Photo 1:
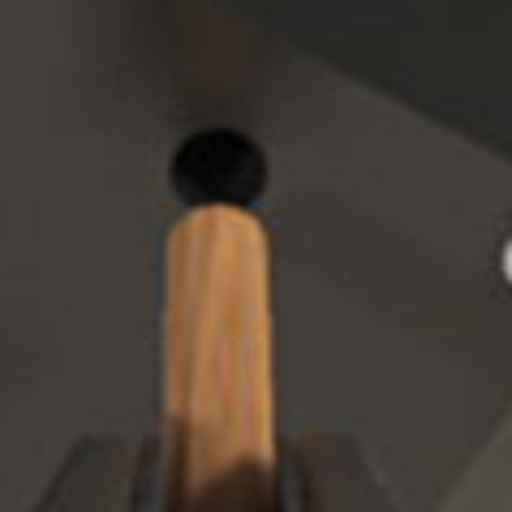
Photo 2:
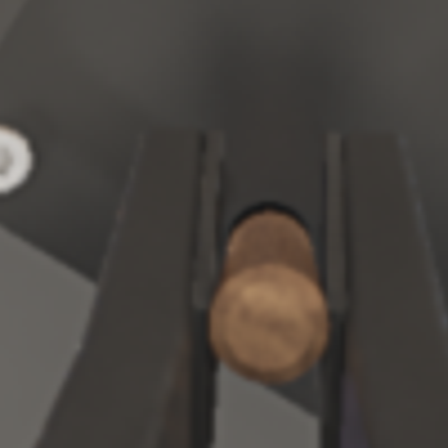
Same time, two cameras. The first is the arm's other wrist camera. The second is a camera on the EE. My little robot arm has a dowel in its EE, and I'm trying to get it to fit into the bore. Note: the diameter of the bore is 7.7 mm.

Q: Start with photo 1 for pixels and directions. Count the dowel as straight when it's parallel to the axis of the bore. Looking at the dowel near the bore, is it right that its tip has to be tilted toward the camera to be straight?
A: No
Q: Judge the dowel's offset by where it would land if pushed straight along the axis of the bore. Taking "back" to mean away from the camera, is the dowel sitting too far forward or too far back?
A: too far back
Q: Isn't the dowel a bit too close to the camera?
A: No
